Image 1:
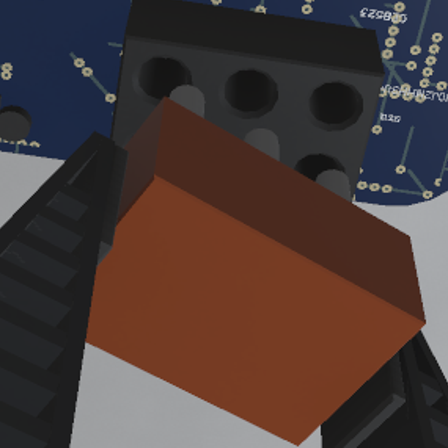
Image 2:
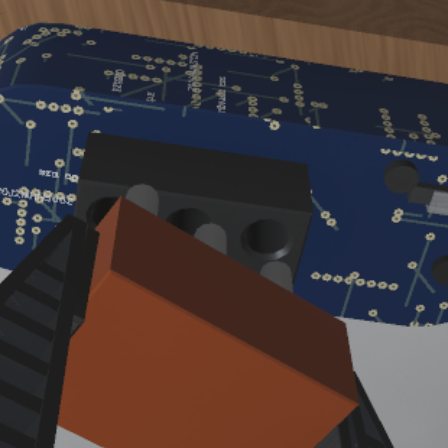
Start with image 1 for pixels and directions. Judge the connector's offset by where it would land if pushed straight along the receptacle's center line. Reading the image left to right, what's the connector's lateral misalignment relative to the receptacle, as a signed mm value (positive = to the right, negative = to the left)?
-0.6 mm
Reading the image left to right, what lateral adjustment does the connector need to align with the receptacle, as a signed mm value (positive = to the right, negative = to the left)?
+0.6 mm
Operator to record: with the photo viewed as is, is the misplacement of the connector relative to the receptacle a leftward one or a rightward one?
Leftward
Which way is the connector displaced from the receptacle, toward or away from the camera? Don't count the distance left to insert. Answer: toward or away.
away
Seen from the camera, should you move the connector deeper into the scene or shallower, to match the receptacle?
Shallower
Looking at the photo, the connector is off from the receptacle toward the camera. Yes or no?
No
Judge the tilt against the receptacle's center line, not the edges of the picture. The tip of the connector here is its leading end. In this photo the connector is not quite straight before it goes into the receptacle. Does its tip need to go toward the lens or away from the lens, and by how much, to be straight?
Away from the lens, 2°
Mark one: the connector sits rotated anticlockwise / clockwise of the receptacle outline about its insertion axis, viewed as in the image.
clockwise
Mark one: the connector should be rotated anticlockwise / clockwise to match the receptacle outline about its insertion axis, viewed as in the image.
anticlockwise
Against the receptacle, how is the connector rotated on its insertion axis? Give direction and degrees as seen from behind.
Clockwise 25°
